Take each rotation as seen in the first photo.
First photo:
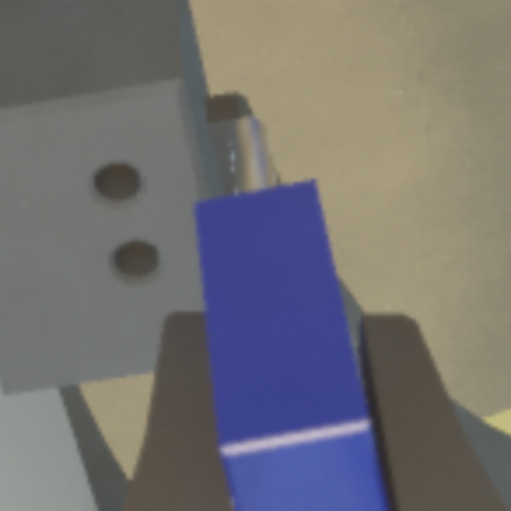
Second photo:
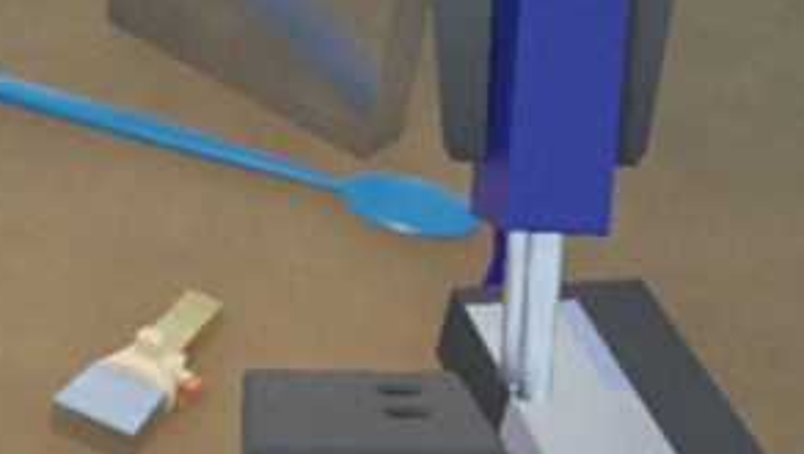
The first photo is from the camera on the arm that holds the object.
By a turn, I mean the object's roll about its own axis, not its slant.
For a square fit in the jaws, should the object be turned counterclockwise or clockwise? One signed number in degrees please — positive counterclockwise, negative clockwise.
-13
